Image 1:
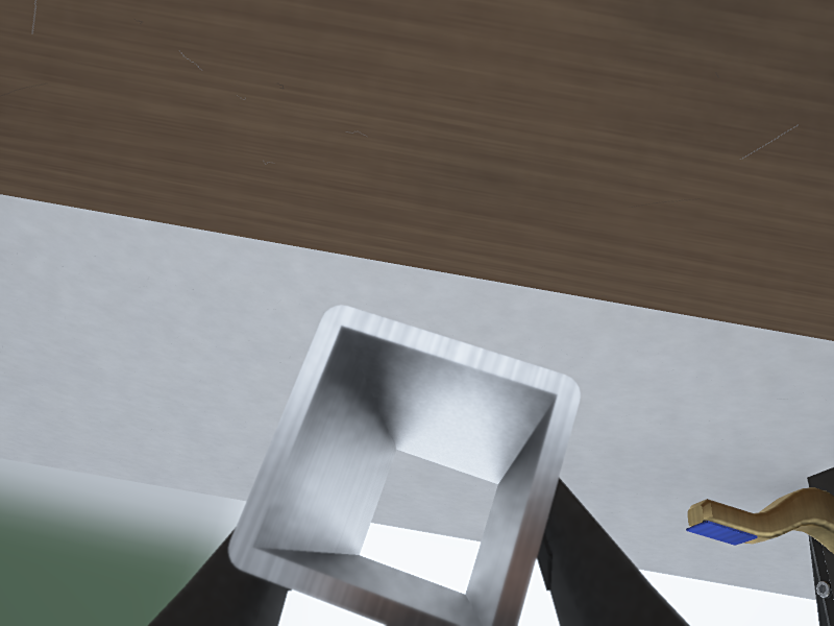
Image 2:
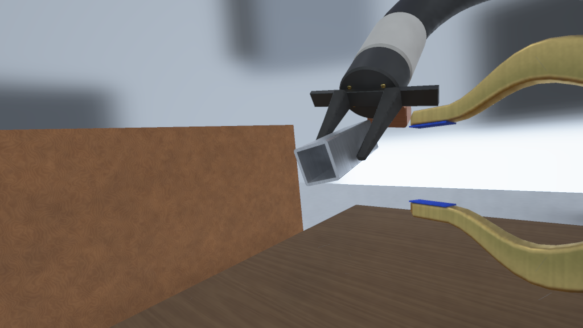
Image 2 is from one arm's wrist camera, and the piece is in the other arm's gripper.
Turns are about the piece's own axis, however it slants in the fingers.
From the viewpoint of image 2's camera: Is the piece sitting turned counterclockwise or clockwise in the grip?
counterclockwise

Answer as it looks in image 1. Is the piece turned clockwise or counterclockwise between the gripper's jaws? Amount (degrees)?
19° clockwise

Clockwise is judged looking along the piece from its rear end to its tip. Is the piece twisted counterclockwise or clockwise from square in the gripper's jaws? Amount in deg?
19° clockwise
